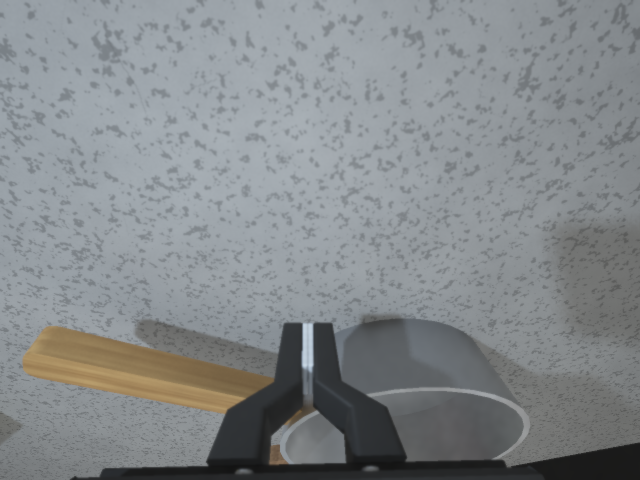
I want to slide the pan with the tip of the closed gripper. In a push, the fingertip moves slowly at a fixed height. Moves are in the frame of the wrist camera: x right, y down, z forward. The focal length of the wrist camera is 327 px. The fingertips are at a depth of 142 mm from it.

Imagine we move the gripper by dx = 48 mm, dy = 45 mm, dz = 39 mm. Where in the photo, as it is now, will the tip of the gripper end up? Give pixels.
(396, 399)

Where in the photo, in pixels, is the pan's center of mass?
(380, 394)

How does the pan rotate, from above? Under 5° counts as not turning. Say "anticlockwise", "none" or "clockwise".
clockwise
